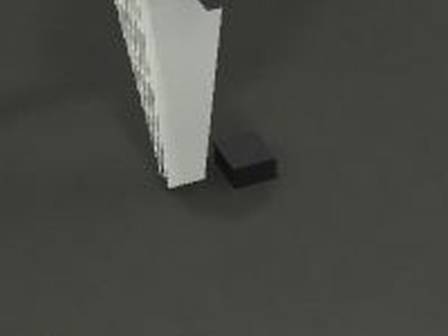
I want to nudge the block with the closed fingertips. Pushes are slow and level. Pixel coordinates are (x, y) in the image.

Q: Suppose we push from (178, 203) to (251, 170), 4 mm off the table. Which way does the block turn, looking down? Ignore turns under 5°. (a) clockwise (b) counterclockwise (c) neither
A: b
